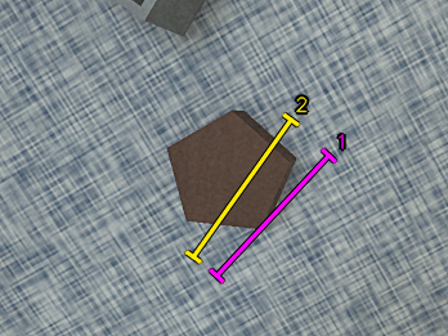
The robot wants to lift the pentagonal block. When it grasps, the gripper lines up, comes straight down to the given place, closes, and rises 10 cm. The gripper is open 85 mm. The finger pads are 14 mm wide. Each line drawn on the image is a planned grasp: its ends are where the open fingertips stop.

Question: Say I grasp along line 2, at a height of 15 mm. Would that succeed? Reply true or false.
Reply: true
